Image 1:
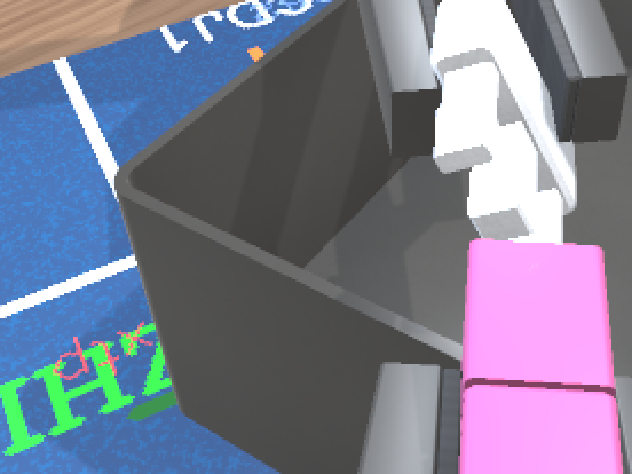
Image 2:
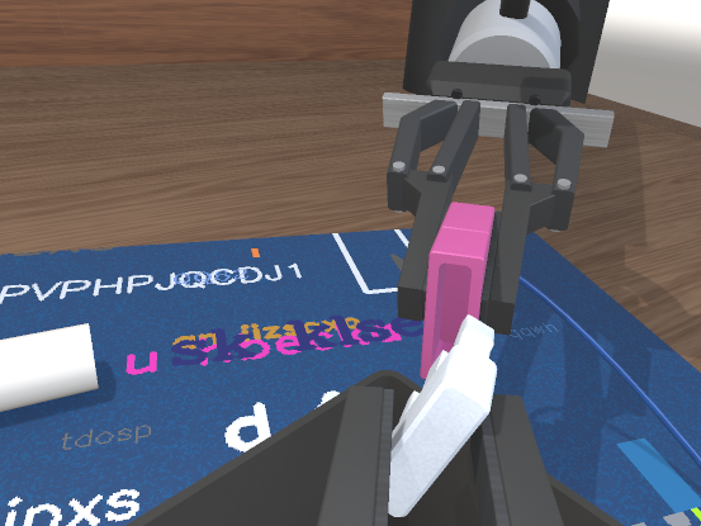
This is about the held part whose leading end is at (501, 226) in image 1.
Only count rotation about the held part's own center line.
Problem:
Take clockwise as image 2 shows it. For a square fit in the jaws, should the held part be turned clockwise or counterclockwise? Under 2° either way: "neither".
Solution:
counterclockwise

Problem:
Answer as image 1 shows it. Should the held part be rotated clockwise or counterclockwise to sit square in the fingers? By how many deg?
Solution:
25.1° clockwise
